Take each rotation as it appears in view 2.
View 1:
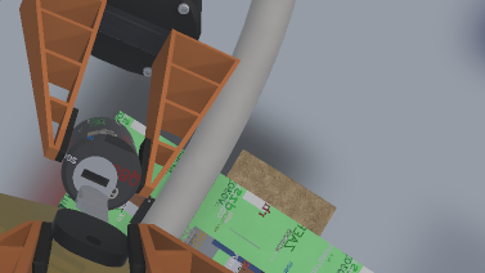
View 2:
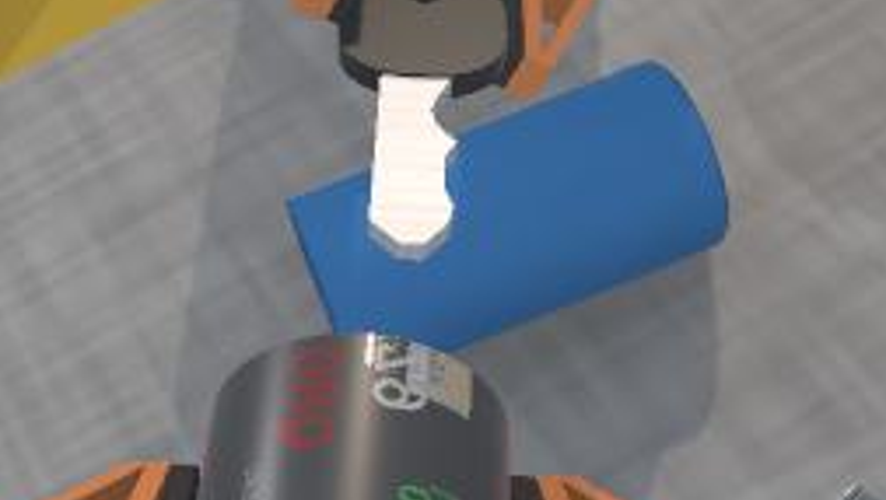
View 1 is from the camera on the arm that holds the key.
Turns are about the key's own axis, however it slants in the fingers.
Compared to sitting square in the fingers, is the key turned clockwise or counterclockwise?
Counterclockwise
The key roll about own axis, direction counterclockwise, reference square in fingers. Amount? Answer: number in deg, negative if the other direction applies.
22
